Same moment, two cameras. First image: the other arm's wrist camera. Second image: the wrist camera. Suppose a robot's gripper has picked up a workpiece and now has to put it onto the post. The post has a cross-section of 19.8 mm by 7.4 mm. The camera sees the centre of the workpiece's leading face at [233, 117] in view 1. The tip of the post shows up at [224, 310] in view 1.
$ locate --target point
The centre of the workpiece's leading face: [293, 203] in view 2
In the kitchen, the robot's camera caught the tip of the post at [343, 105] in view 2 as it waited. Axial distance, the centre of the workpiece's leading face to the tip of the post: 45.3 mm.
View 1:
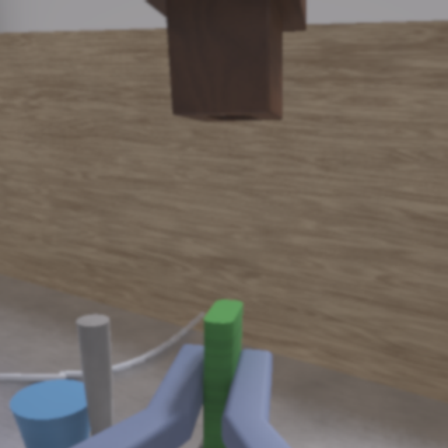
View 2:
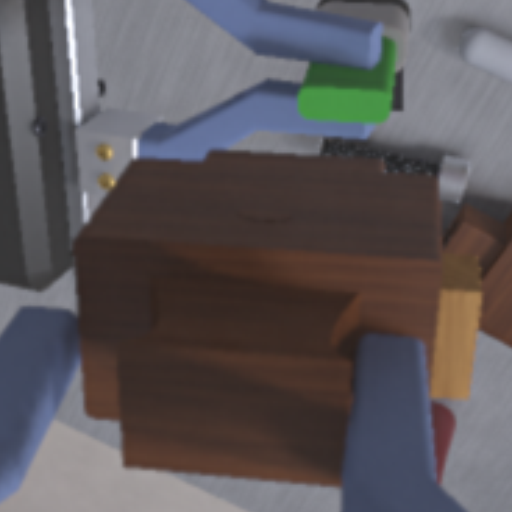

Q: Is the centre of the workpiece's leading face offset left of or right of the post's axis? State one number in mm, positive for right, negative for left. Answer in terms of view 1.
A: 1.3
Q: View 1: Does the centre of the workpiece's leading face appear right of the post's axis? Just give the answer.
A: Yes
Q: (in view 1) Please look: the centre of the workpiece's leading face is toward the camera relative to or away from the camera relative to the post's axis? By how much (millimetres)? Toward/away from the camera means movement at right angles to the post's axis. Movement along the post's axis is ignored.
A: Toward, 5.8 mm
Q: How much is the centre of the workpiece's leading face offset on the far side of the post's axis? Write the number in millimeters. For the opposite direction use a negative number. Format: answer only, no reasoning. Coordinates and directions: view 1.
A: -5.8
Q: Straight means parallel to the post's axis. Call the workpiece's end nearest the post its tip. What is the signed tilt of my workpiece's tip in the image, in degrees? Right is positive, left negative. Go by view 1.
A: 3°
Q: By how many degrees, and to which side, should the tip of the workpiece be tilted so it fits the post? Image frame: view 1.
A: 3° to the left
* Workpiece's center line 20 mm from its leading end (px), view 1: [230, 12]
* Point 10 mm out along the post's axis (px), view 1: [224, 272]
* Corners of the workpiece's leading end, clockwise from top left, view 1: [170, 115], [269, 112], [283, 120], [206, 122]
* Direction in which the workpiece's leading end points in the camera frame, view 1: [0.02, 0.94, 0.33]
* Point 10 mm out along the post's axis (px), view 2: [340, 122]
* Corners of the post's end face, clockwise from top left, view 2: [297, 86], [391, 91], [389, 124], [297, 119]
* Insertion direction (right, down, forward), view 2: [0.14, -0.50, 0.85]
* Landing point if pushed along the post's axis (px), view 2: [317, 114]
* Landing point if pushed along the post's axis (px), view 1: [229, 317]
